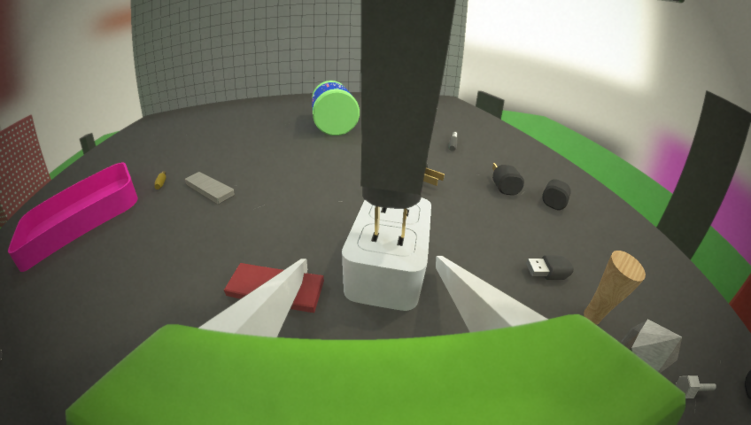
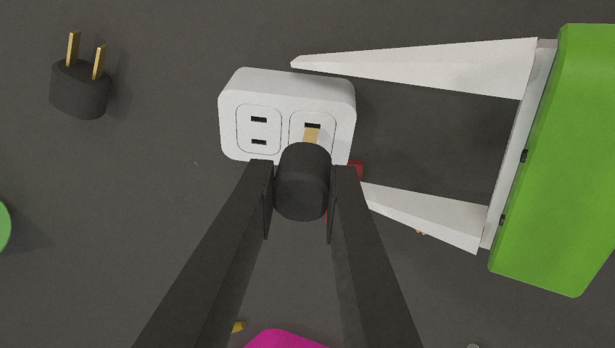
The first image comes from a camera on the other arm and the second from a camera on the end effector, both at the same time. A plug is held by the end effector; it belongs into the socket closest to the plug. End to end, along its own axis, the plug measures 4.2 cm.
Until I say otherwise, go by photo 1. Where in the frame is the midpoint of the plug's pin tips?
(390, 233)
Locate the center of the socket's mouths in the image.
(387, 238)
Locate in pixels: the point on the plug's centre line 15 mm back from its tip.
(391, 205)
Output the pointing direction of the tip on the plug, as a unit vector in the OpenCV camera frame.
[-0.01, 0.86, 0.52]
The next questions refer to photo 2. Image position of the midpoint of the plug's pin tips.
(311, 140)
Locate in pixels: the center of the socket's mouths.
(311, 137)
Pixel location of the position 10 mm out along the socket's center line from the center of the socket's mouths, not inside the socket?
(309, 148)
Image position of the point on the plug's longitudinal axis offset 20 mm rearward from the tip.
(306, 165)
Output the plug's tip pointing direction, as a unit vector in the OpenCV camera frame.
[0.12, -0.63, 0.77]
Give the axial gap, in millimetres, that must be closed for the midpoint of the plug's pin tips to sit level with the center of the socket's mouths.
4 mm
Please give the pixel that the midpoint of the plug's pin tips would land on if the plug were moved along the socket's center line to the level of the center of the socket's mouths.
(312, 135)
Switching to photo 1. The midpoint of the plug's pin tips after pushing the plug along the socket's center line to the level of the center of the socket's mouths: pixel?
(389, 239)
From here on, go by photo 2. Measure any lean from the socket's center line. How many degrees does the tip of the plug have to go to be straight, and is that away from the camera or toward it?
2.2°, away from the camera
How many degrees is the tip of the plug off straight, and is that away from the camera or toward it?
2.2°, toward the camera
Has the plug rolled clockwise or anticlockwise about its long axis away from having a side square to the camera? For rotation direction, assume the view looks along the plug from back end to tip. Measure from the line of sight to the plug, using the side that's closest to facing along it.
anticlockwise
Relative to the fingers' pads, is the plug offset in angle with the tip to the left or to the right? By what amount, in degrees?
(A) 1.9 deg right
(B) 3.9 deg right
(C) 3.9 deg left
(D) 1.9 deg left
B
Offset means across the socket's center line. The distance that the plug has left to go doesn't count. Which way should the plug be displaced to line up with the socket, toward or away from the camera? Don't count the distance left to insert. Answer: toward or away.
away
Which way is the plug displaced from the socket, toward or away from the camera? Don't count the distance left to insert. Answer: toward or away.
toward
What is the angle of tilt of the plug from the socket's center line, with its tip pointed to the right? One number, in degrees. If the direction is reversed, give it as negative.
2.1
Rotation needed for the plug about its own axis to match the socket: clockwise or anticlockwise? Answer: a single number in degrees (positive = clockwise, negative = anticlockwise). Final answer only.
2.2
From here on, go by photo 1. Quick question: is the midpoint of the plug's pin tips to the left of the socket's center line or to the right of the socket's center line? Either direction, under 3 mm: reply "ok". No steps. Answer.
ok
